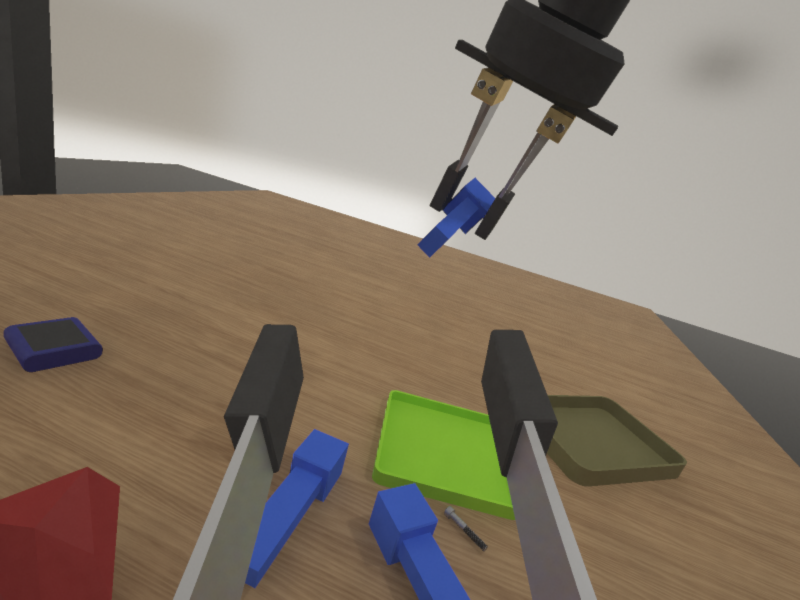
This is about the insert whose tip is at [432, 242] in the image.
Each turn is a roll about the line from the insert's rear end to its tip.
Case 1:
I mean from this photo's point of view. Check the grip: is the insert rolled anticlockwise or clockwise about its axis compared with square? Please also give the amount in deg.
clockwise, 15°

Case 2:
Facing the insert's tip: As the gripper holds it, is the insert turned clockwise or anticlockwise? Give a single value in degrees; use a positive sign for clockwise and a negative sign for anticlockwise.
15
